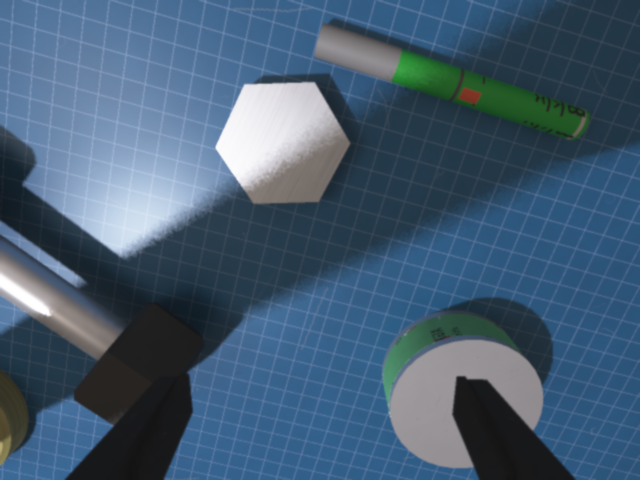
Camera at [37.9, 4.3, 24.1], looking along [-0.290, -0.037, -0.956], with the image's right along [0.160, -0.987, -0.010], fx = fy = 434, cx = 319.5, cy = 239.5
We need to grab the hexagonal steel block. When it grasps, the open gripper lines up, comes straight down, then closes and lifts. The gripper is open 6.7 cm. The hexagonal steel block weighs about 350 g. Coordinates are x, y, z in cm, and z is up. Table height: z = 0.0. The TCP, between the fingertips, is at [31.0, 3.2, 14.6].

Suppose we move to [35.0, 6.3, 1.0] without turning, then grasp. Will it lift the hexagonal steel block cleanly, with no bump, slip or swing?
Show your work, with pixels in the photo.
Open fingertips: [213, 156] and [340, 157]
Their height above the table: 1.0 cm
Way in: a finger hits the hexagonal steel block at [342, 147].
Answer: No.
